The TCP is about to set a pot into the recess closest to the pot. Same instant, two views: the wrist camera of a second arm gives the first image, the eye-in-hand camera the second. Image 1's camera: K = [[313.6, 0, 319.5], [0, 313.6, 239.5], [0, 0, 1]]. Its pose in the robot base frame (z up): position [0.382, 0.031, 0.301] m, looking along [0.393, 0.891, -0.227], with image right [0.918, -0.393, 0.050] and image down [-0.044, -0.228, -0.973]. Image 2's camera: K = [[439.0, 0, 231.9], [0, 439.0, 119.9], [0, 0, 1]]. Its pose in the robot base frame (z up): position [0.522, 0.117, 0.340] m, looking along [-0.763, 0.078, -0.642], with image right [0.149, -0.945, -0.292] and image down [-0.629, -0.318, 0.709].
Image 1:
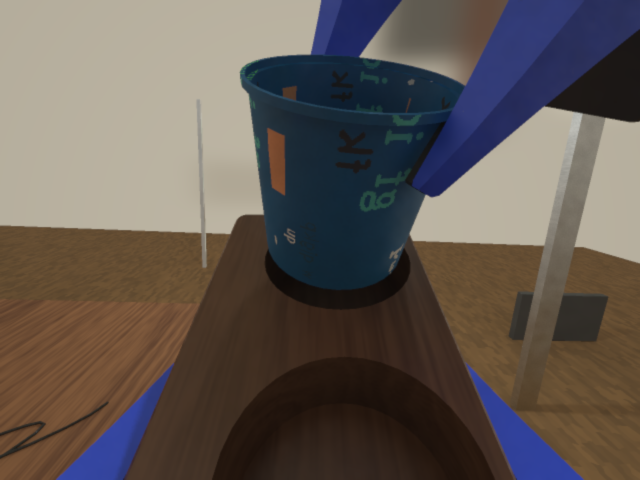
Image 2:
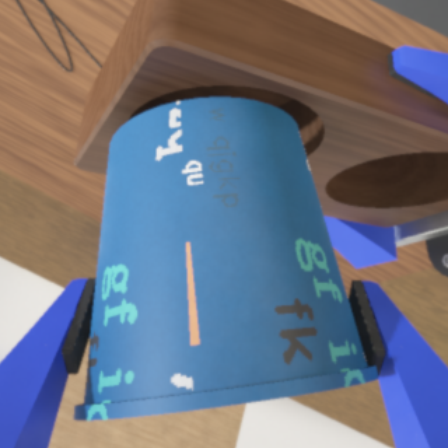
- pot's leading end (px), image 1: (334, 239)
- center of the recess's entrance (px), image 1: (337, 256)
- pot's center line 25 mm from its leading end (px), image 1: (342, 178)
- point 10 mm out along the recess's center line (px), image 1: (337, 232)
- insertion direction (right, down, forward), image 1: [0.00, 0.83, 0.56]
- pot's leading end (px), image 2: (206, 148)
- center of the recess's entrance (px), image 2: (225, 139)
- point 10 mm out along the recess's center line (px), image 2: (225, 174)
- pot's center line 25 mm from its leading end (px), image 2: (215, 247)
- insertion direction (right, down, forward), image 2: [0.00, -0.88, 0.48]
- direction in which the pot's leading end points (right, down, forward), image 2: [-0.11, -0.86, 0.49]
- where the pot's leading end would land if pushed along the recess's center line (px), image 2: (206, 136)
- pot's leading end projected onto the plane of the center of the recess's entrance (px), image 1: (333, 247)
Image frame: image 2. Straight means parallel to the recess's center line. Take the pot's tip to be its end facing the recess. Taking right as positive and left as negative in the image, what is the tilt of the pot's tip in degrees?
-6.7°
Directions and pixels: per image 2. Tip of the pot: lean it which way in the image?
Right
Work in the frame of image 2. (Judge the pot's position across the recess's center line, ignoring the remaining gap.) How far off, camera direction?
1 mm too close to the camera.
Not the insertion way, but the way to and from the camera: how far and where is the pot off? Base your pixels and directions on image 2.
1 mm too close to the camera
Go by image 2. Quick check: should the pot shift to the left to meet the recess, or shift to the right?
It should shift to the right.
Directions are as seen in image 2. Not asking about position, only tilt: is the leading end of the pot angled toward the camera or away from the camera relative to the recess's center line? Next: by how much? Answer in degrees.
1.3° away
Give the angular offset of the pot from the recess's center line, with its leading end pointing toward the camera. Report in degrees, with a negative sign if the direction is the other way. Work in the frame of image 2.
-1.3
